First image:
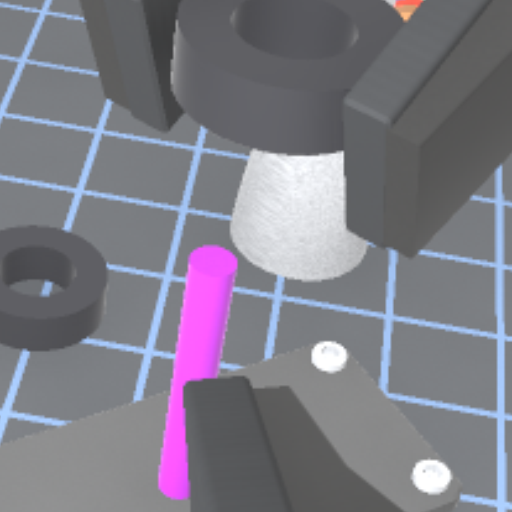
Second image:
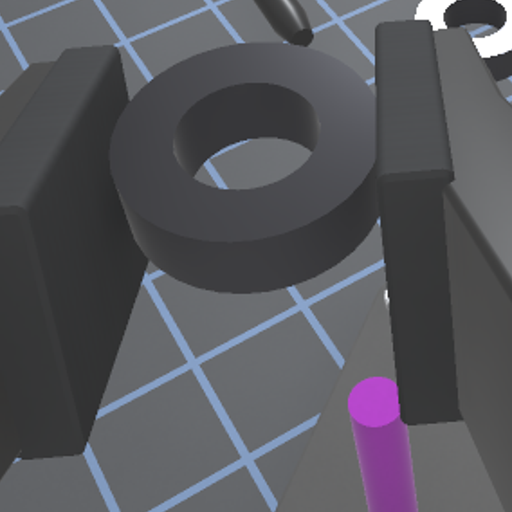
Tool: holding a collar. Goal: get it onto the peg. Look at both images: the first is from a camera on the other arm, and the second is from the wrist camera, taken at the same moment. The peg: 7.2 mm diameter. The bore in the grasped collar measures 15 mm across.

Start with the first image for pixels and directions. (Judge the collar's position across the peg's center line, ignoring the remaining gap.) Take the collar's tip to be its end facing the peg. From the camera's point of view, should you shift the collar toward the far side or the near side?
The far side
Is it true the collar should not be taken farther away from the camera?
No
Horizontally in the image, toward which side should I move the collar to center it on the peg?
The left.
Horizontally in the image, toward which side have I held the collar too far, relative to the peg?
The right.
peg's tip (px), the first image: [213, 261]
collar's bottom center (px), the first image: [283, 90]
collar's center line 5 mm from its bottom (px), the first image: [289, 53]
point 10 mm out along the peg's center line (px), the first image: [222, 206]
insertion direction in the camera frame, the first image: [-0.10, 0.65, 0.76]
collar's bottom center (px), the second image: [258, 188]
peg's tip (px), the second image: [375, 401]
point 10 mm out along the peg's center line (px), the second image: [369, 359]
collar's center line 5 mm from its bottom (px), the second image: [251, 157]
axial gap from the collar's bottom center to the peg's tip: 36.0 mm
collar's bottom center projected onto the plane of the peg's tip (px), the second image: [301, 366]
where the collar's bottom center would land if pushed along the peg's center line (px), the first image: [242, 311]
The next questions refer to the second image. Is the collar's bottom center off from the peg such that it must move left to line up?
no
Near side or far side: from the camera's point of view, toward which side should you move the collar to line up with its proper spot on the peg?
Near side
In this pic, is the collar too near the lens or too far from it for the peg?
Too far
